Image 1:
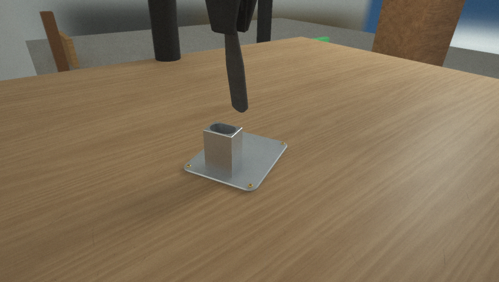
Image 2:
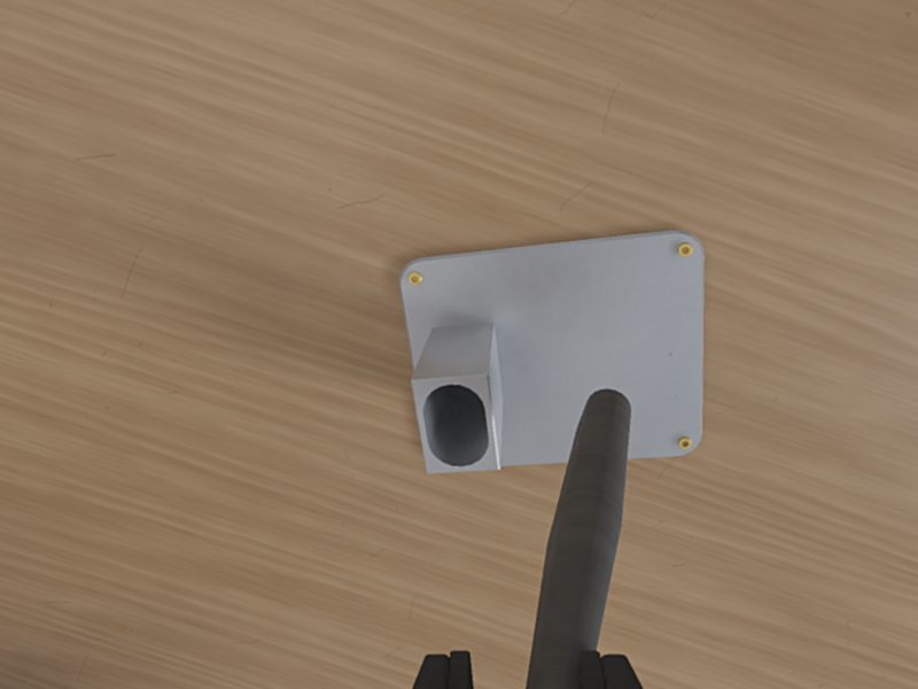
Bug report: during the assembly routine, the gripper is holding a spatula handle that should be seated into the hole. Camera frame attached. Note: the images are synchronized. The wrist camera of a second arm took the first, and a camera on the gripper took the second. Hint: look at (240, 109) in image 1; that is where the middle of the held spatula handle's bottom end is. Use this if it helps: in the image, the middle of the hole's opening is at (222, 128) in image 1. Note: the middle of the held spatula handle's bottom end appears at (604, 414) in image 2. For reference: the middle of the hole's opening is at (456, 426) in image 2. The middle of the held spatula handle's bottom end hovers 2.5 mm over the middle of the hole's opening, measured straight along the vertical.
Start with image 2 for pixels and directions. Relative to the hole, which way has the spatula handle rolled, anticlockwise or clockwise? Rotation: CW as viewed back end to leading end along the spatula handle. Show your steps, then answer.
Across its leading end, its midline runs from (591, 409) to (616, 418)
Matched to the hole, that would run from (591, 413) to (617, 414)
So it's rolled about 21° clockwise
Answer: Clockwise

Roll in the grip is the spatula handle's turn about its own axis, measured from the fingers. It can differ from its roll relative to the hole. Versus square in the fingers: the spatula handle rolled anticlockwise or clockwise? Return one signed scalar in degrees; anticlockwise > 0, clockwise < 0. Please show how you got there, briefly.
Across its leading end, its midline runs from (591, 409) to (616, 418)
Square in the fingers, that would run from (591, 413) to (617, 415)
So it's rolled about 18° clockwise
Answer: -18

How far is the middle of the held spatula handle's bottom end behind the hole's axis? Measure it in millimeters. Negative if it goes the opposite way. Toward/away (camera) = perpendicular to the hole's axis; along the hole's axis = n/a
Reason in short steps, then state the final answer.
Image 2: leading end at (604, 414), hole at (456, 426)
Image 1: leading end at (240, 109), hole at (222, 128)
Let g be the gap along the axis, d the offset away from image 2's camera, and s the offset to the right in image 2
s ≈ 34.6 mm
In image 2 it looks -9.4 mm out along the axis: 0.49 g + 0.85 d - 0.22 s = -9.4
In image 1 it looks 16.5 mm out along the axis: 0.89 g - 0.25 d + 0.39 s = 16.5
Solving: g = 2.4 mm, d = -3.5 mm
Answer: -3.5

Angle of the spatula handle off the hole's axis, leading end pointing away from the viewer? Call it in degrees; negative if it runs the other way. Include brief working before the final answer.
If it were straight, the spatula handle would be seen about 28° from end-on
It's seen about 28° from end-on
Its back end leans 28 - 28 = 0°
Answer: 0

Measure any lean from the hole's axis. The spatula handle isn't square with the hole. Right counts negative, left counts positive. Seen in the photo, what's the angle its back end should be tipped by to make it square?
-13°

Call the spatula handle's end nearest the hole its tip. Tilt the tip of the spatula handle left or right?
Left
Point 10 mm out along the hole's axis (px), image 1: (222, 117)
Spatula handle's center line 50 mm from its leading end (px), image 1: (234, 57)
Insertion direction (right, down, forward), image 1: [-0.02, 0.87, 0.50]
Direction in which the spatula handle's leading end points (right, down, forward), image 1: [0.08, 0.75, 0.65]
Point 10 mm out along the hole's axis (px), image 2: (451, 447)
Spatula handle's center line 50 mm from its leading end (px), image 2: (577, 565)
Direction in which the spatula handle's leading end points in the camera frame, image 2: [0.32, -0.34, 0.89]
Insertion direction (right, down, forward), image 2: [0.10, -0.34, 0.94]
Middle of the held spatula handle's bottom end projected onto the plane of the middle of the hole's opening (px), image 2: (602, 409)
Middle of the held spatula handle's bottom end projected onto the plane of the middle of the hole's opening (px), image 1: (240, 112)
